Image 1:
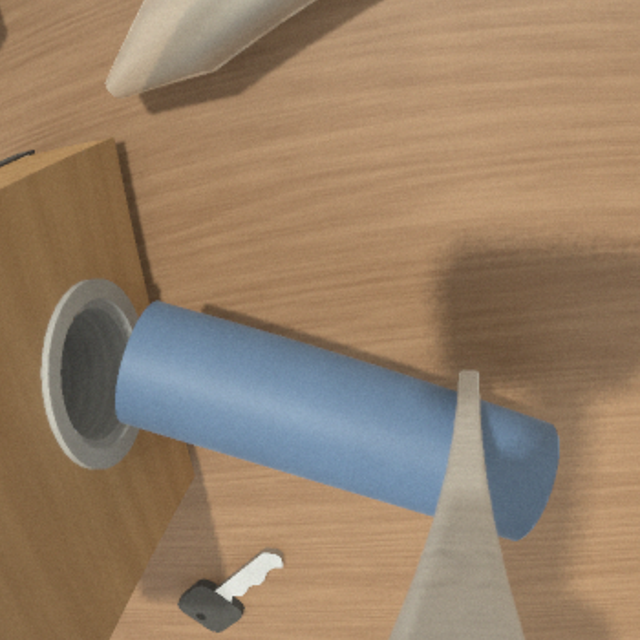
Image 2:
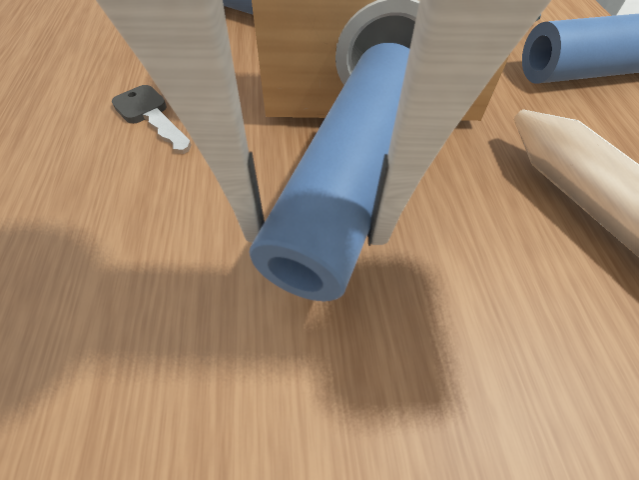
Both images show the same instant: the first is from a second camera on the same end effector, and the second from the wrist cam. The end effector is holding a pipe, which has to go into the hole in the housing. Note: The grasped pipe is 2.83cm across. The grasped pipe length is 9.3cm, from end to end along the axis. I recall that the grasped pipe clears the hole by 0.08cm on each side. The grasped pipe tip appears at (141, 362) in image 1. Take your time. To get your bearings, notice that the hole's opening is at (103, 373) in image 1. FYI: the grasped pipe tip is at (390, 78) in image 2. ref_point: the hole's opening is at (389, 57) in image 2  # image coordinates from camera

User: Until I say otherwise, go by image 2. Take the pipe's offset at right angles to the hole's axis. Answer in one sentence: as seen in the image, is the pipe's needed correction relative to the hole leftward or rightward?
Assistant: Its needed correction is rightward.

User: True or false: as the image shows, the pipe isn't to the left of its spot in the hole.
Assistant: False

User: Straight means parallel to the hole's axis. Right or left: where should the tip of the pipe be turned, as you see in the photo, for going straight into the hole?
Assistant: left

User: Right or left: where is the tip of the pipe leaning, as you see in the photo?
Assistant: right

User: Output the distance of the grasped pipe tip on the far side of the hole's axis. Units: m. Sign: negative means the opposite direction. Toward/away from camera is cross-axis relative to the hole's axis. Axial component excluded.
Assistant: 0.004

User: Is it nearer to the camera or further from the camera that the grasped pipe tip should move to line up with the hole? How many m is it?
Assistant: Nearer, 0.004 m
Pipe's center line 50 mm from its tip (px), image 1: (353, 425)
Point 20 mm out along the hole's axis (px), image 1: (182, 370)
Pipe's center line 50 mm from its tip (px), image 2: (348, 165)
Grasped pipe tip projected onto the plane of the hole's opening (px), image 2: (388, 66)
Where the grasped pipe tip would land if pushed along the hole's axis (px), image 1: (111, 363)
